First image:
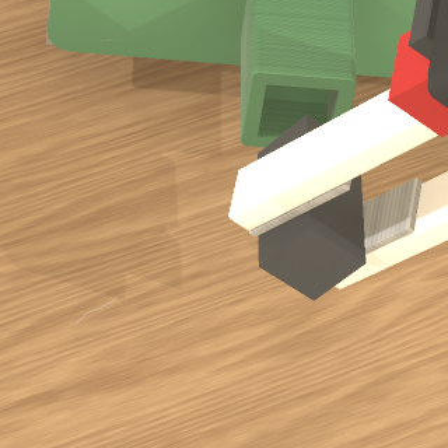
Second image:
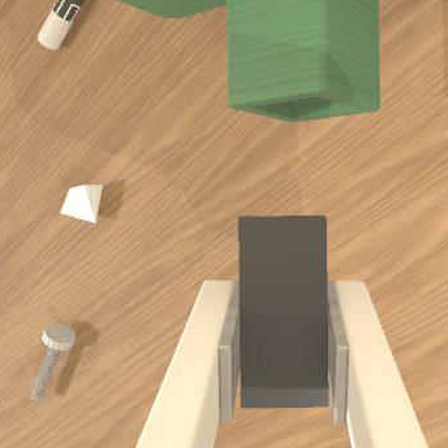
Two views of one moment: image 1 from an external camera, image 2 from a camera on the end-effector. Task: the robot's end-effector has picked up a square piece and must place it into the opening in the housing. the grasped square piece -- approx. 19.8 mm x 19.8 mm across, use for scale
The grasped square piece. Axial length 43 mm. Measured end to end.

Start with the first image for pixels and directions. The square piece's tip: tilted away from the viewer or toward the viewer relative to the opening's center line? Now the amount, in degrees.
0°
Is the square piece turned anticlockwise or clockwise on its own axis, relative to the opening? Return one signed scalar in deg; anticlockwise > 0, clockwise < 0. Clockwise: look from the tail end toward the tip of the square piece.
-35
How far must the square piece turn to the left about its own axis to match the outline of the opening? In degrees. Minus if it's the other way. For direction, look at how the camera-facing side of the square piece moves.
35
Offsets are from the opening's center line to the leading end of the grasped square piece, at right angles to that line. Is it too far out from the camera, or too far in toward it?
Too far in toward the camera, 12 mm.
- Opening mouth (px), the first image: (297, 113)
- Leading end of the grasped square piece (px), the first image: (308, 151)
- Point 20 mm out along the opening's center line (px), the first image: (299, 162)
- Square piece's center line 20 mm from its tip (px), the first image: (310, 202)
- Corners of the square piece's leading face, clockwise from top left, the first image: (257, 153), (306, 114), (359, 149), (310, 187)
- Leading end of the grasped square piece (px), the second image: (282, 216)
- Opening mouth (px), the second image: (305, 108)
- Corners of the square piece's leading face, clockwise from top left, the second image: (238, 216), (326, 215), (320, 216), (244, 217)
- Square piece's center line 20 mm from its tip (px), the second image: (283, 298)
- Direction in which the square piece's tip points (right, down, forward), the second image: [-0.01, -1.00, 0.01]
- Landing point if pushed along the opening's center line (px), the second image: (281, 100)
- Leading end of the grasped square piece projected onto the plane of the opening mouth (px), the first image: (306, 83)
